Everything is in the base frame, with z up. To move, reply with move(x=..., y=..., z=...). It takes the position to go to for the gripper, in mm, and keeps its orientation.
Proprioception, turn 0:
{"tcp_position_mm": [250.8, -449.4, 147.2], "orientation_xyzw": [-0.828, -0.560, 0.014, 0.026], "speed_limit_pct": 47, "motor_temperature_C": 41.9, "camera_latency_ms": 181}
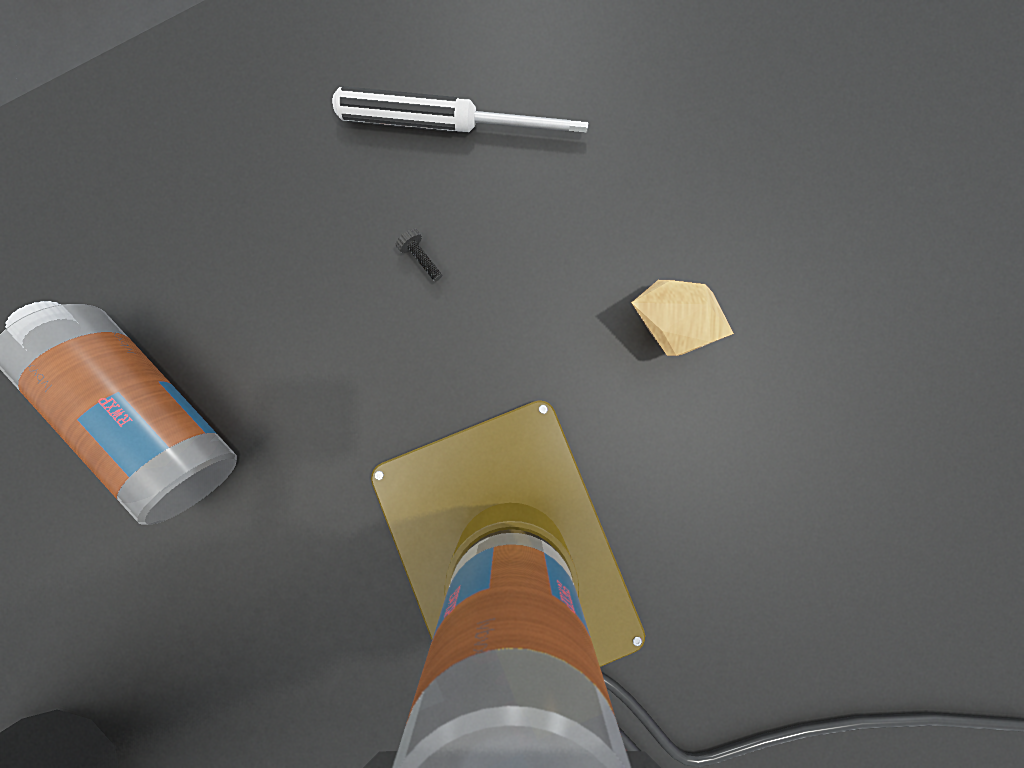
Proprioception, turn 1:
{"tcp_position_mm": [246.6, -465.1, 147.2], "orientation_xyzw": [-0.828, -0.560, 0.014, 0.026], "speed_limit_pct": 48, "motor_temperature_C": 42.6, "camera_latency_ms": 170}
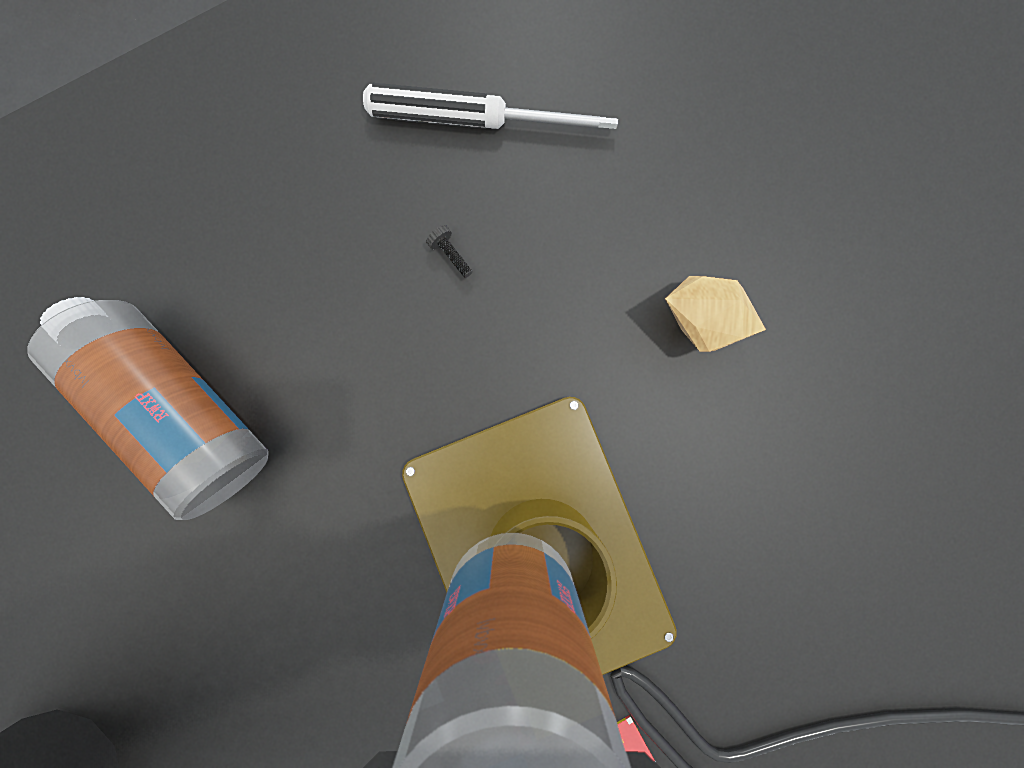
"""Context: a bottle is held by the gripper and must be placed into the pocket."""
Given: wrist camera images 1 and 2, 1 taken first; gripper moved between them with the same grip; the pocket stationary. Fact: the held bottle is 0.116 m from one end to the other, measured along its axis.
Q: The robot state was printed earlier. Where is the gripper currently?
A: [246.6, -465.1, 147.2]

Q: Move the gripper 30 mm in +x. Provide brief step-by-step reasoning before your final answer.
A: Now at [246.6, -465.1, 147.2]
Move by [30.0, 0.0, 0.0]
x: 246.6 + 30.0 = 276.6
y: -465.1 + 0.0 = -465.1
z: 147.2 + 0.0 = 147.2
Answer: move(x=276.6, y=-465.1, z=147.2)

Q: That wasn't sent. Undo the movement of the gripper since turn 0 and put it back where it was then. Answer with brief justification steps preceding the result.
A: Now at [246.6, -465.1, 147.2]
Move by [4.2, 15.7, 0.0]
x: 246.6 + 4.2 = 250.8
y: -465.1 + 15.7 = -449.4
z: 147.2 + 0.0 = 147.2
Answer: move(x=250.8, y=-449.4, z=147.2)
